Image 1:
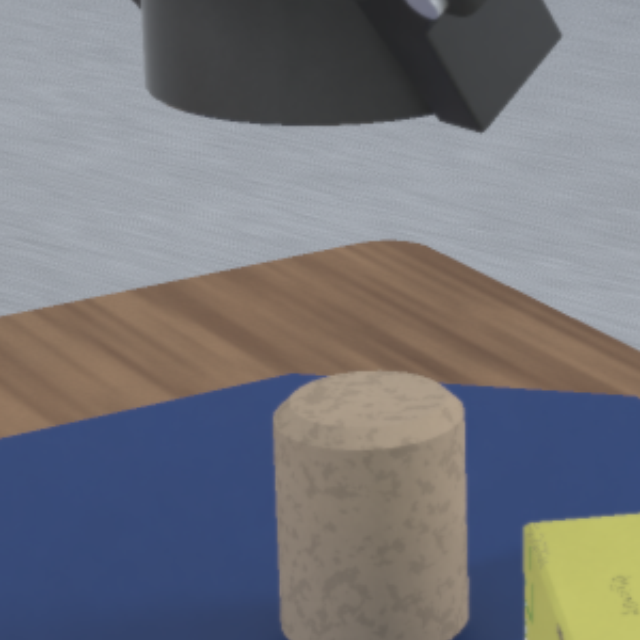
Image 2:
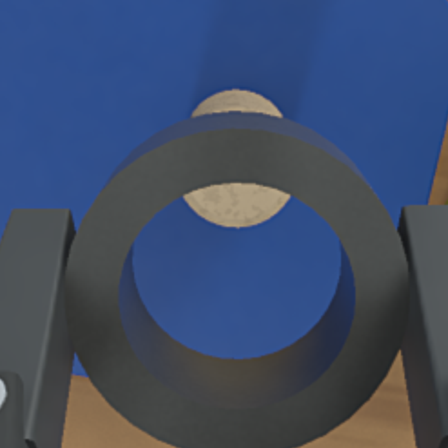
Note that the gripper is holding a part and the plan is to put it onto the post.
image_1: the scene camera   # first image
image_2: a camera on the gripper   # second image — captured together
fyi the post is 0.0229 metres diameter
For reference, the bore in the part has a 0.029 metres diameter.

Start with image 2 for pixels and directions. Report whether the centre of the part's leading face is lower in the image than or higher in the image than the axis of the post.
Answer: lower
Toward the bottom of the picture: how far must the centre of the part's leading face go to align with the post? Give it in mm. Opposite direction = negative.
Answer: -3.9
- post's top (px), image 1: [368, 398]
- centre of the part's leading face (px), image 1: [331, 77]
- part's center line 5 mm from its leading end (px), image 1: [330, 35]
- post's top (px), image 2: [236, 170]
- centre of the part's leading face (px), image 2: [236, 260]
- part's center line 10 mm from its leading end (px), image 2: [237, 286]
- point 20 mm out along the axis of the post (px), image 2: [237, 197]
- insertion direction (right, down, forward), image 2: [0.00, -0.17, 0.99]
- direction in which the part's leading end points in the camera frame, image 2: [0.00, -0.17, 0.99]
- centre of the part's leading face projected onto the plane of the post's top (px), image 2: [236, 190]
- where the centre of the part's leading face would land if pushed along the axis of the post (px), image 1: [342, 406]
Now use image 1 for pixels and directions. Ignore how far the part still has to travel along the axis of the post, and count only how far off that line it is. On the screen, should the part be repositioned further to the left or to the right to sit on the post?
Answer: It should be repositioned further to the right.
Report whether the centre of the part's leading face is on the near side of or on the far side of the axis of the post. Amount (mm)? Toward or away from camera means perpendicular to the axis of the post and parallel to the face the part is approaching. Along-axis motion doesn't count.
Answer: 2.3 mm to the near side
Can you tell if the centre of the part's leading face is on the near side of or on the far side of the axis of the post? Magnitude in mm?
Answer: 2.3 mm to the near side
